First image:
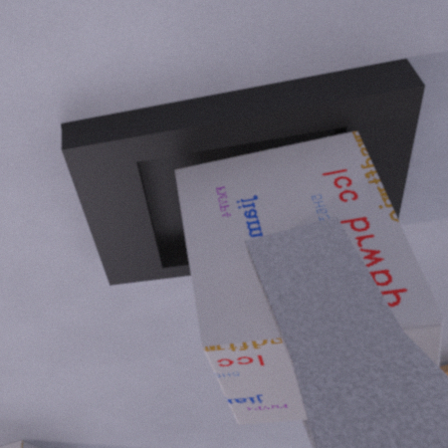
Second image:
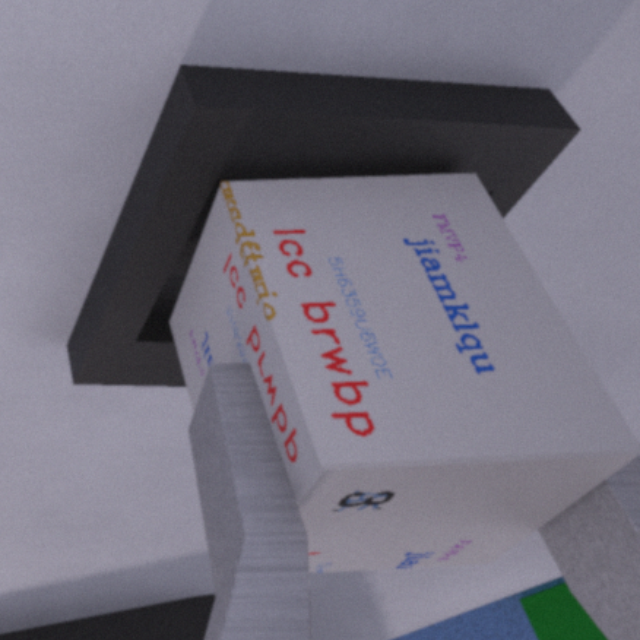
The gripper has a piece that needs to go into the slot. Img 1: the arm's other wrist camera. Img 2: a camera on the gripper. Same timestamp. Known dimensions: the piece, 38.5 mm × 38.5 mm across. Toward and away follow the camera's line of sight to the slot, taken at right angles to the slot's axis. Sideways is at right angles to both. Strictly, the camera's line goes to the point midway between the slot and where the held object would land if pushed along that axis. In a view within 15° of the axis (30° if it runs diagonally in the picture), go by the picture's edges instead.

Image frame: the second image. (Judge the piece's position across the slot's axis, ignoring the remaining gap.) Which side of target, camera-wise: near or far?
Near.
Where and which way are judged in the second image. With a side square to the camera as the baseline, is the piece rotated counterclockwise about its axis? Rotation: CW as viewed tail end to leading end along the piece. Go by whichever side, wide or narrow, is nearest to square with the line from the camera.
No
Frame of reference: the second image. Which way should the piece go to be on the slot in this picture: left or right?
left
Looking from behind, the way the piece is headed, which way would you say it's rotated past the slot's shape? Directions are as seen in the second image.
Counterclockwise.
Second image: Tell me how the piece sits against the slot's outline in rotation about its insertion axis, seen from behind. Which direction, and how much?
Counterclockwise, 6 degrees
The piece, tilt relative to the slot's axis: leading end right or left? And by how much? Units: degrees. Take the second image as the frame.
0°
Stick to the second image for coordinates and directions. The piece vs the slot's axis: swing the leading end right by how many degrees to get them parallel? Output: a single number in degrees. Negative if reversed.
0
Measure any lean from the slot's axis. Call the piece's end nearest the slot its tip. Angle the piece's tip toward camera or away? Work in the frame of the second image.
away
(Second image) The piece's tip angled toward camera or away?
toward
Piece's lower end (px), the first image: (272, 201)
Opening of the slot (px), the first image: (242, 206)
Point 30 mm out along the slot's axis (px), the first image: (274, 317)
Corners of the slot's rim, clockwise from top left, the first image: (136, 162), (347, 126), (336, 246), (162, 268)
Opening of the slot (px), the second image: (298, 273)
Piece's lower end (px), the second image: (307, 251)
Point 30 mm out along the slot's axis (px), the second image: (365, 437)
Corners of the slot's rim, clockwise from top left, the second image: (217, 177), (493, 191), (362, 348), (135, 341)
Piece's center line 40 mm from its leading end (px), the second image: (406, 493)
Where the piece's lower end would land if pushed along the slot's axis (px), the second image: (306, 247)
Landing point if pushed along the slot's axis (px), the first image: (271, 198)
